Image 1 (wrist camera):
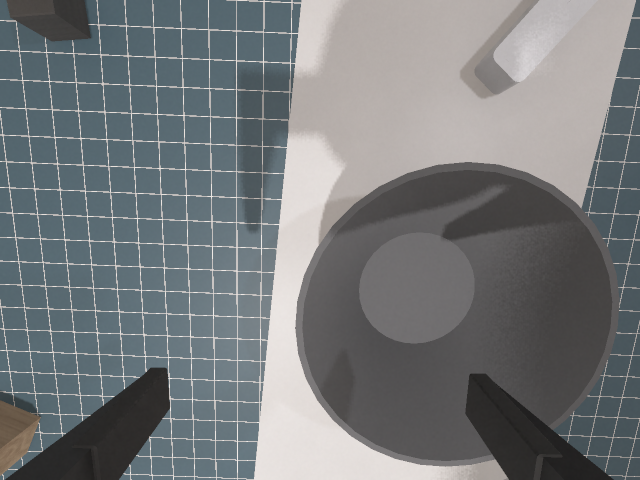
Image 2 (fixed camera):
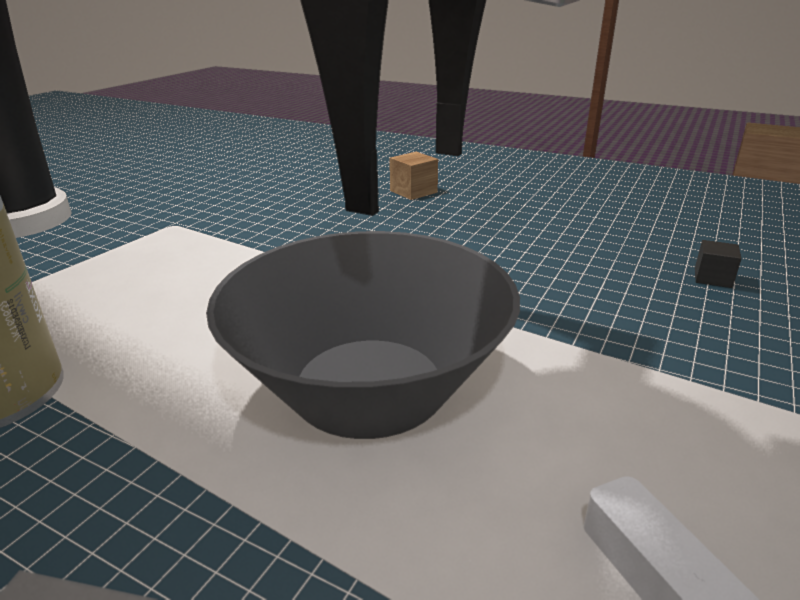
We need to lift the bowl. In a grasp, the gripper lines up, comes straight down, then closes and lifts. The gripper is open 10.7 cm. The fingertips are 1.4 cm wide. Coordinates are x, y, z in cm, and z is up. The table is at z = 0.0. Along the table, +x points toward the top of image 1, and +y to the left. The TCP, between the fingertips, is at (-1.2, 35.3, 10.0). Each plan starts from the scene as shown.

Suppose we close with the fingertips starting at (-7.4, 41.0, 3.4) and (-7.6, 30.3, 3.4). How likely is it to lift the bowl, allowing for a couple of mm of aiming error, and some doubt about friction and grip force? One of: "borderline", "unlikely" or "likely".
unlikely

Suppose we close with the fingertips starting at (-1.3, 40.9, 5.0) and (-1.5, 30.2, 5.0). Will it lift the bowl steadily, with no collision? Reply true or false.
false
